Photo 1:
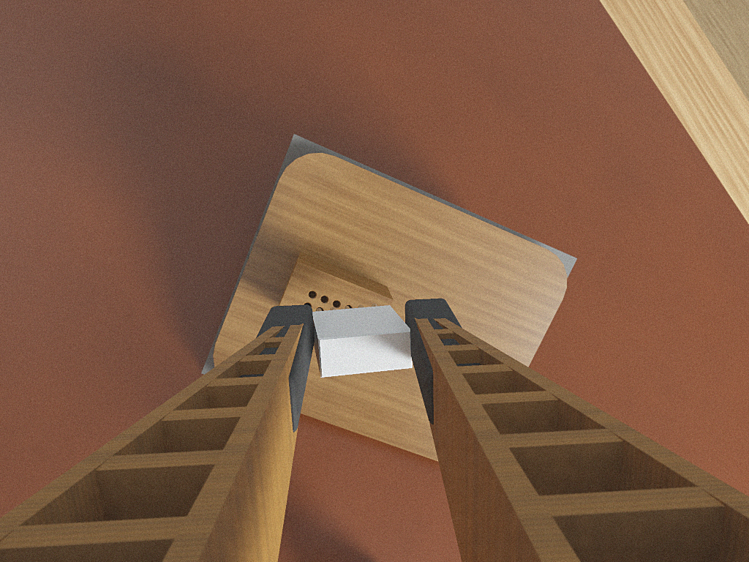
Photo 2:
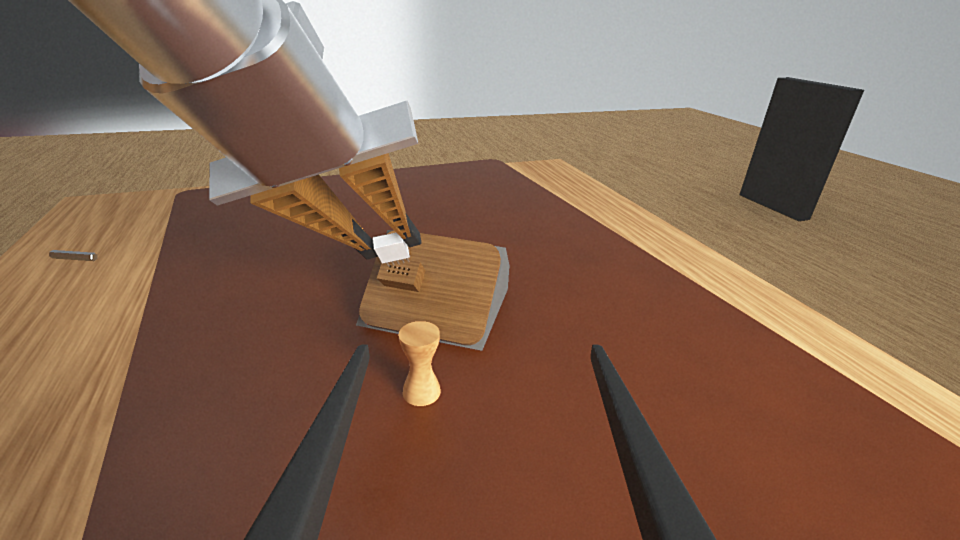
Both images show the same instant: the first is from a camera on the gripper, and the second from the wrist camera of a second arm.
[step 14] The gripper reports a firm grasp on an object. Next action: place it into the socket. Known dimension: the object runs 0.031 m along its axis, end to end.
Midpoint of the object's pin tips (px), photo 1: (347, 315)
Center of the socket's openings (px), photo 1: (333, 309)
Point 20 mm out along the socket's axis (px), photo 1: (334, 333)
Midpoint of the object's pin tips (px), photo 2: (398, 261)
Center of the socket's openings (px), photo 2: (398, 270)
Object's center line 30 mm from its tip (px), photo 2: (387, 240)
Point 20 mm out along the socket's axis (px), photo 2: (389, 258)
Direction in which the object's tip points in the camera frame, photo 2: [0.06, 0.43, 0.90]
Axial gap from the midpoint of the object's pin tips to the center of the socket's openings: 10 mm
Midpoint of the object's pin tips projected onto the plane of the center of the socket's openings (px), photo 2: (402, 267)
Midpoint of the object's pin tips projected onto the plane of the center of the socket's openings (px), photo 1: (345, 304)
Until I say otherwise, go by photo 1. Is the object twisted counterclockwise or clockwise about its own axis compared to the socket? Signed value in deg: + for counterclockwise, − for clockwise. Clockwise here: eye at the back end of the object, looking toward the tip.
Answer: 26
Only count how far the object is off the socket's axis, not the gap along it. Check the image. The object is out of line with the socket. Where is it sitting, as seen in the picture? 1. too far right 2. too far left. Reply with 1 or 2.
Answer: 1
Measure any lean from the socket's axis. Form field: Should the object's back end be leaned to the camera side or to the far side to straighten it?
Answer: The back end should be leaned 2° to the far side.
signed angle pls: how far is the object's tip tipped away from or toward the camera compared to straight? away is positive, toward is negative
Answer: +2°
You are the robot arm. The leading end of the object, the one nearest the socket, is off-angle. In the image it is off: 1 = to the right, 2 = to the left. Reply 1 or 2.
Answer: 2
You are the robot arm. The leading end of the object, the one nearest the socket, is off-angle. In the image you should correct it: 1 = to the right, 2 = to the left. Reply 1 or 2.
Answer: 1
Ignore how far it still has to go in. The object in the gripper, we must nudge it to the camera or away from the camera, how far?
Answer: Away from the camera, 1 mm.
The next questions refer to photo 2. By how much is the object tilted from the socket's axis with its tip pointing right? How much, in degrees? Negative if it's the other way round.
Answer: -5
